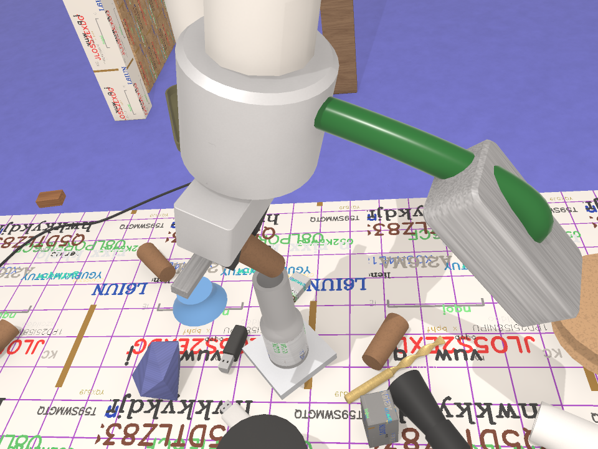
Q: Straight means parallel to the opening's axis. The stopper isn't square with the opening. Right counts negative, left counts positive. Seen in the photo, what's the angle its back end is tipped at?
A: 27°

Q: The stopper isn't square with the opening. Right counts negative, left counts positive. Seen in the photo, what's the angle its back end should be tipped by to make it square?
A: -27°

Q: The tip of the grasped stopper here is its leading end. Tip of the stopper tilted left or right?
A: Right

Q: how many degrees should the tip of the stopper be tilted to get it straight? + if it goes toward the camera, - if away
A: +12°

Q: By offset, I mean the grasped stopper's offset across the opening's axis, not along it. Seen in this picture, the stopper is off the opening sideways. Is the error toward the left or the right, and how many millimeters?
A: Toward the right, 4.5 mm

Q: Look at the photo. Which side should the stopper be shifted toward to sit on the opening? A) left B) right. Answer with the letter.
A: A

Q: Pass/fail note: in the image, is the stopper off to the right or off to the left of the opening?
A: Off to the right

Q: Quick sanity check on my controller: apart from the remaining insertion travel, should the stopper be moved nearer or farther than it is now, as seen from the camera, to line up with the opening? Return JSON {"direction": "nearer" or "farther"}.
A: {"direction": "nearer"}

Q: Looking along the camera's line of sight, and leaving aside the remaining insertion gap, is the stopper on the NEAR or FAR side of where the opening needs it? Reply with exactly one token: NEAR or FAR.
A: FAR
